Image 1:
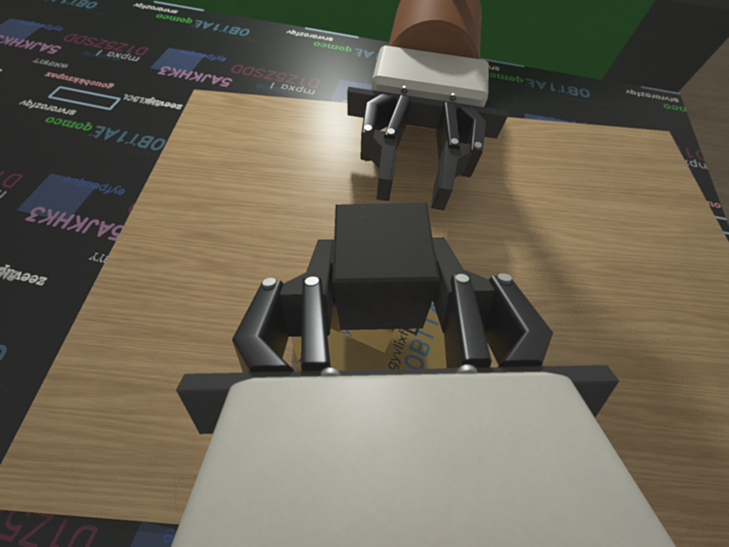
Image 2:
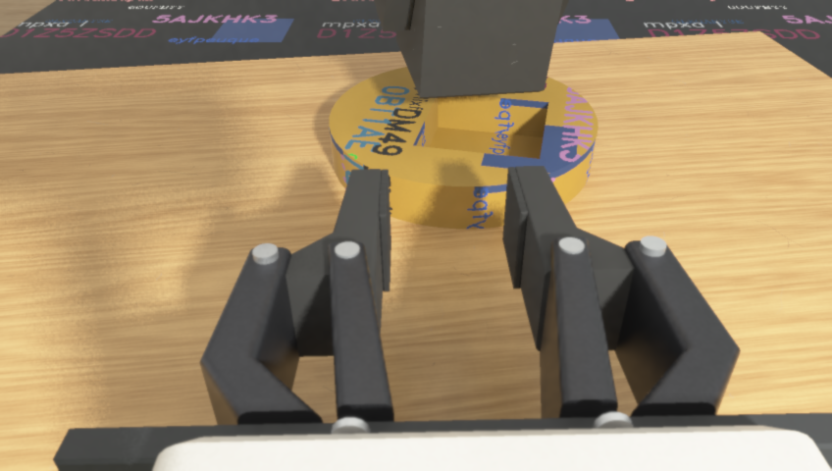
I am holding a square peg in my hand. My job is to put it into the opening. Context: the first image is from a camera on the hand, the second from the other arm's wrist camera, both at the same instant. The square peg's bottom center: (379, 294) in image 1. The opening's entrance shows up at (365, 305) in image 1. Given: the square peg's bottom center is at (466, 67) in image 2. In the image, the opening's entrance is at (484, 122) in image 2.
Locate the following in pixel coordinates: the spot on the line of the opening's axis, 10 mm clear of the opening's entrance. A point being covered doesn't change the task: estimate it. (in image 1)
(365, 297)

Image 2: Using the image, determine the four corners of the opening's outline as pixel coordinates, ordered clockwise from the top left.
(438, 92), (548, 102), (539, 159), (412, 145)

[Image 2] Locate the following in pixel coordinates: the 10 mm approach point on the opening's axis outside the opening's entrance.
(486, 96)

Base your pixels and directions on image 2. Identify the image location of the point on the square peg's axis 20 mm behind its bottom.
(472, 7)

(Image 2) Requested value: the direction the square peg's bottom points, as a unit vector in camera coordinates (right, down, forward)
[-0.05, 0.75, 0.66]

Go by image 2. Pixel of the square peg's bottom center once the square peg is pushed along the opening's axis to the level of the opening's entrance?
(464, 121)

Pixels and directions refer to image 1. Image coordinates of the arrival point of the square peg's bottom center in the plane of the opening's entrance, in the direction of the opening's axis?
(376, 309)

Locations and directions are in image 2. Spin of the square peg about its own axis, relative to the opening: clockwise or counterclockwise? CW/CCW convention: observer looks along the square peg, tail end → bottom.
counterclockwise

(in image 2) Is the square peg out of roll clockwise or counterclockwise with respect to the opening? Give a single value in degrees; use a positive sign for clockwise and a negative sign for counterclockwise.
-25.0

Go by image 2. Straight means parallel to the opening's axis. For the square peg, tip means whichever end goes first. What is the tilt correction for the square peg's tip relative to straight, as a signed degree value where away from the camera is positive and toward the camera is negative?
-3.3°

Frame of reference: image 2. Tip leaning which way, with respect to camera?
Away from the camera.

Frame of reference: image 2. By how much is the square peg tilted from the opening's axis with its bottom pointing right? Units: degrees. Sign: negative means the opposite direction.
-4.0

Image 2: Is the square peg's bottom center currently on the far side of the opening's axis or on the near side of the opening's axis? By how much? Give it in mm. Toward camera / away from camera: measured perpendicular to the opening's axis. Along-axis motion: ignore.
0 mm
